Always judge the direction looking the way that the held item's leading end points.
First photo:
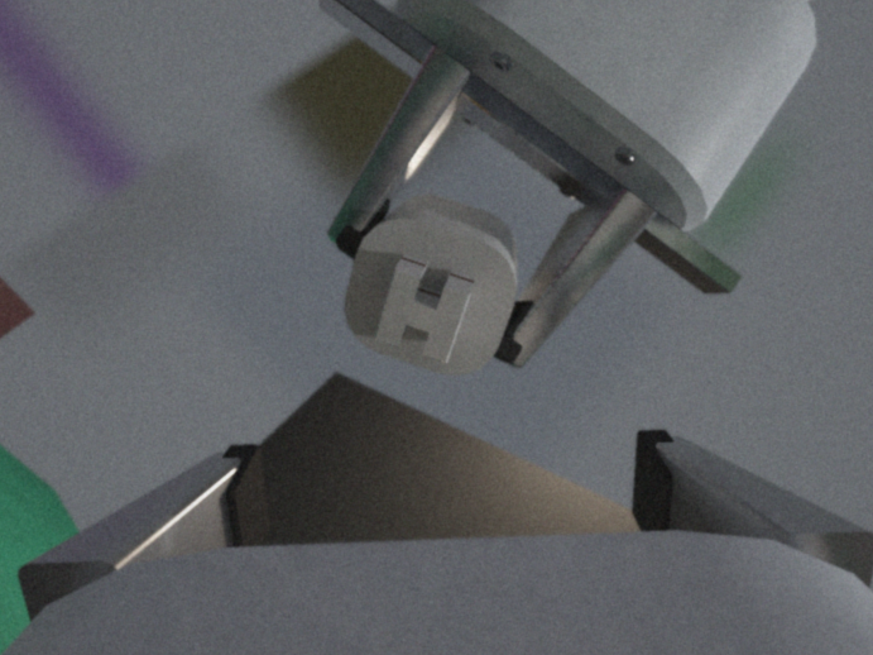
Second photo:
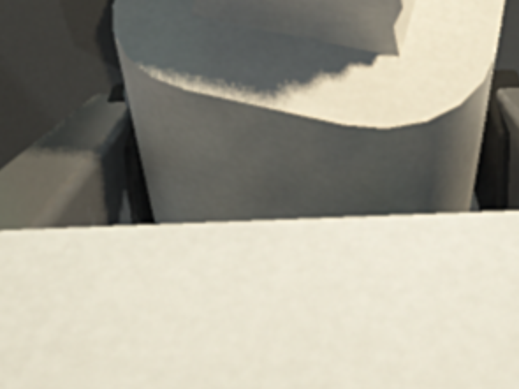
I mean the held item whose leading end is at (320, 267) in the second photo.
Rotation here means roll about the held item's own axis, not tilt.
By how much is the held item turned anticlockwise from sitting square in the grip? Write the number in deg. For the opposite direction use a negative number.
-17
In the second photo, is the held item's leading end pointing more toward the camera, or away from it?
away
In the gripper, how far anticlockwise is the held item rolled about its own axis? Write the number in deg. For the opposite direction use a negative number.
-17
